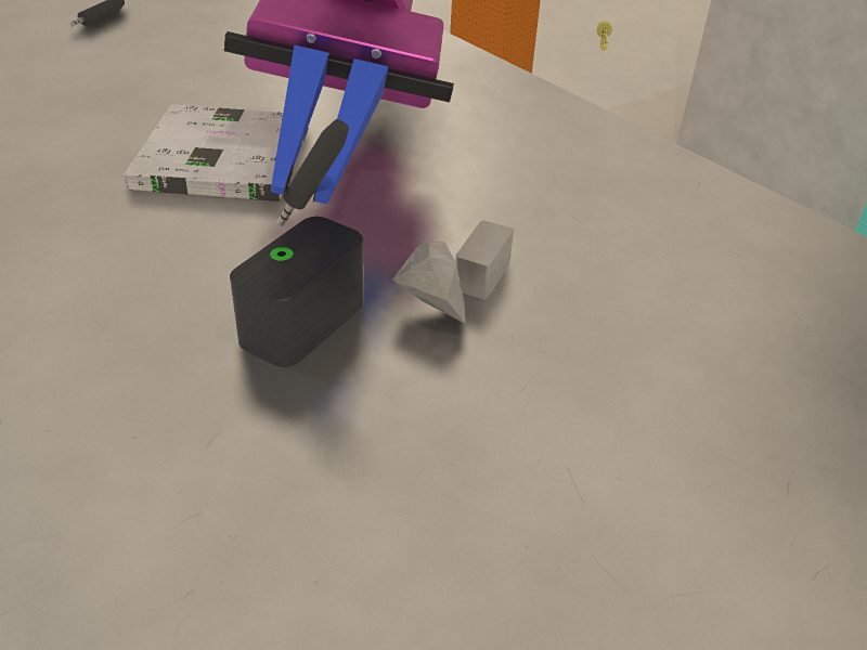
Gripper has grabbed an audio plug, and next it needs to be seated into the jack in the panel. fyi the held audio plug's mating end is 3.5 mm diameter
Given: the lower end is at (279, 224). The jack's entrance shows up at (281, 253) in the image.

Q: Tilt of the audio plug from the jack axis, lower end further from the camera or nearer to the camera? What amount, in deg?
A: Further, 7 deg

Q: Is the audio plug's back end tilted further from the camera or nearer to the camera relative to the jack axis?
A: Nearer
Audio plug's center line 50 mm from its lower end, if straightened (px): (270, 117)
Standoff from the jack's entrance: 13.7 mm

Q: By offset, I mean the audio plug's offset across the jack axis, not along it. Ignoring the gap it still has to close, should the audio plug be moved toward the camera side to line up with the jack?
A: Yes

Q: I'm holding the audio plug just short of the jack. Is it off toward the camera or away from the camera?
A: It's off away from the camera.

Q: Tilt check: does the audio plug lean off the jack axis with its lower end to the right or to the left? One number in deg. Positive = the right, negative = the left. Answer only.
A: -29

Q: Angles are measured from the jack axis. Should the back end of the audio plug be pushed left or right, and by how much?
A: Left, 29°
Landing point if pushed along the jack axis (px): (282, 250)
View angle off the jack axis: 55 deg
